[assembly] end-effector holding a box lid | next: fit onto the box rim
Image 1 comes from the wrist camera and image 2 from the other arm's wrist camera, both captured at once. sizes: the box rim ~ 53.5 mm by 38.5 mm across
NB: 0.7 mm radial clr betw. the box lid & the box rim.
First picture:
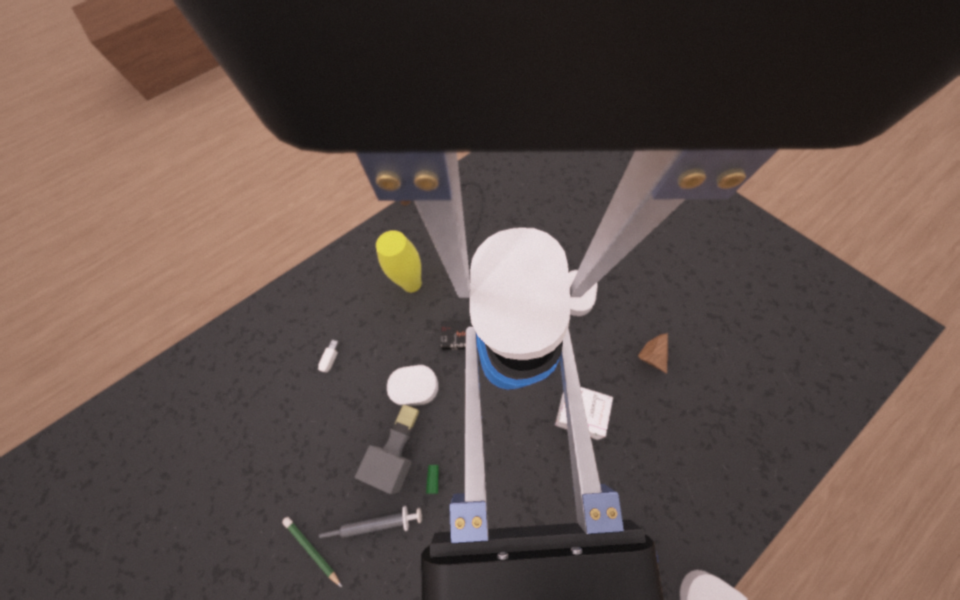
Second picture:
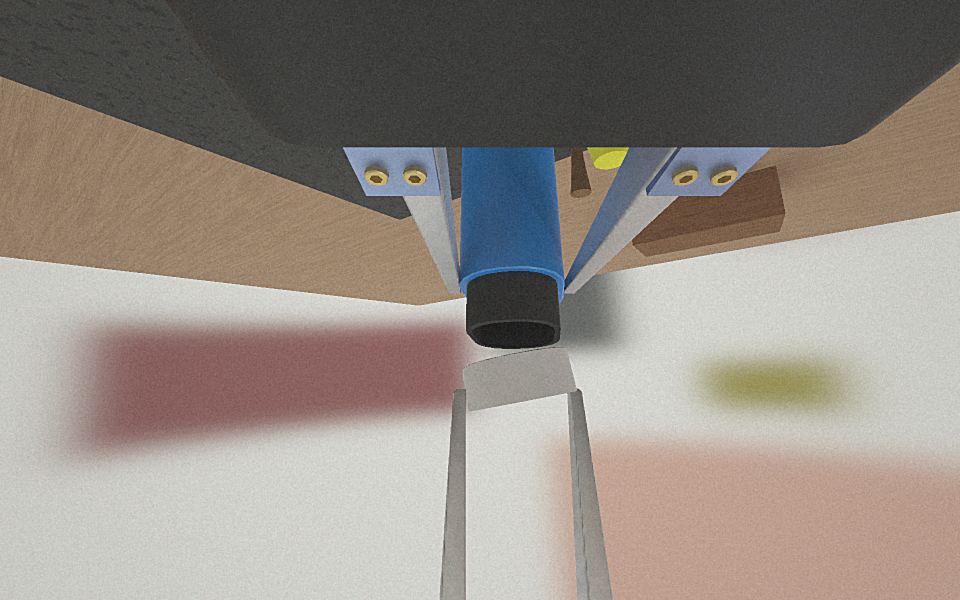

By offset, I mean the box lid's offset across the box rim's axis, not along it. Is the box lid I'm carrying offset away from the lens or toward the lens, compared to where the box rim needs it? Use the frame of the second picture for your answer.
It's offset away from the lens.

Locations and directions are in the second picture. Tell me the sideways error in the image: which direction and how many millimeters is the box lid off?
Left, 2 mm

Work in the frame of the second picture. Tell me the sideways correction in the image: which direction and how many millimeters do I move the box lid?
Right, 2 mm

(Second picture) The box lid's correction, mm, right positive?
2 mm

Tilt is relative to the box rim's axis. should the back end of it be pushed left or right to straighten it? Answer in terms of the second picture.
left

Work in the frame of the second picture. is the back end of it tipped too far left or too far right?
right

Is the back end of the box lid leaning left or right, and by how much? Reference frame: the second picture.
Right, 10°

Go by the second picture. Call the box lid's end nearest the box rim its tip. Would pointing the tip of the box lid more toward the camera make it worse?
Yes
